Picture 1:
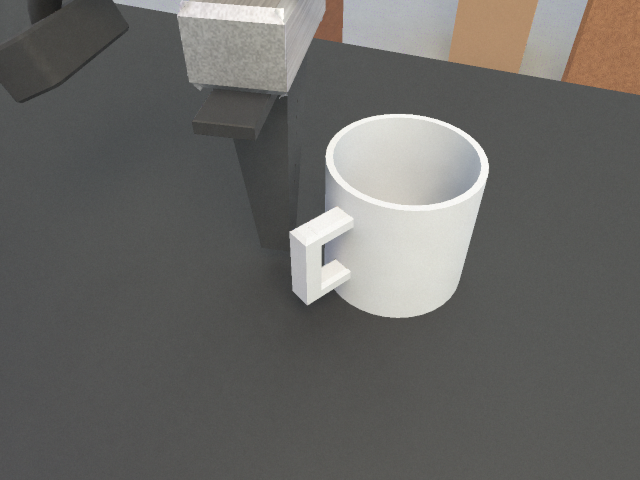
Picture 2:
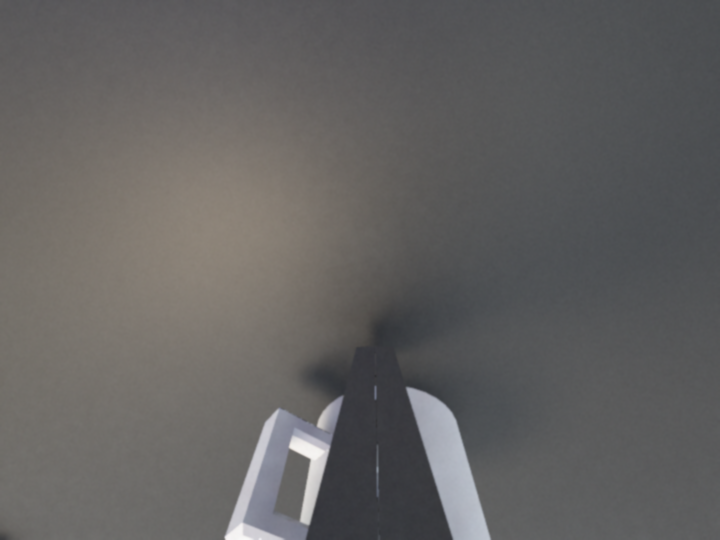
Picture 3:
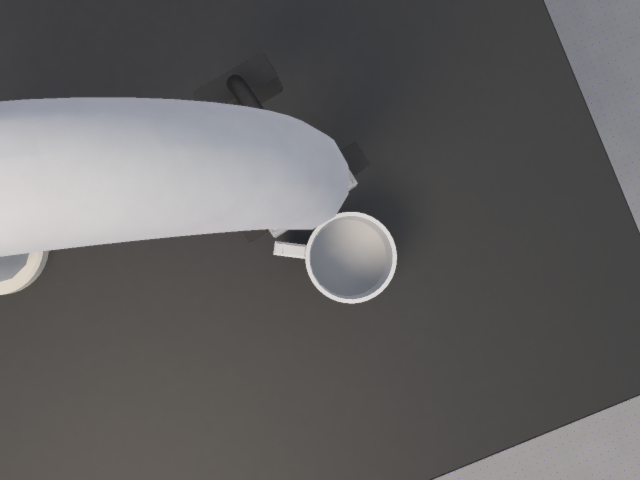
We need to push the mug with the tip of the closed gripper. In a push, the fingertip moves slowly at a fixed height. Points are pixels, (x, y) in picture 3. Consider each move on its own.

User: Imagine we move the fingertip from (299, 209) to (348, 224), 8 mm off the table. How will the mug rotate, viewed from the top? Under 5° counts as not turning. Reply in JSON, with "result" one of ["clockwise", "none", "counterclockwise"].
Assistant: {"result": "clockwise"}

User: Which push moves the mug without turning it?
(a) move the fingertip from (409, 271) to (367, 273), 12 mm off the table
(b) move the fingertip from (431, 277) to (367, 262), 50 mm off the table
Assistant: (b)

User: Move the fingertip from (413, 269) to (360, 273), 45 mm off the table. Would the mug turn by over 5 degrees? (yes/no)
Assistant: yes

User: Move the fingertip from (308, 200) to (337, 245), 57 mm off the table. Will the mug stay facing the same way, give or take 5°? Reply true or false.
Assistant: true

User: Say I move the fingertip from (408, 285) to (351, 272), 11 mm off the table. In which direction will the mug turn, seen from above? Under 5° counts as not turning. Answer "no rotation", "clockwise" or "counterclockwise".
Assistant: clockwise
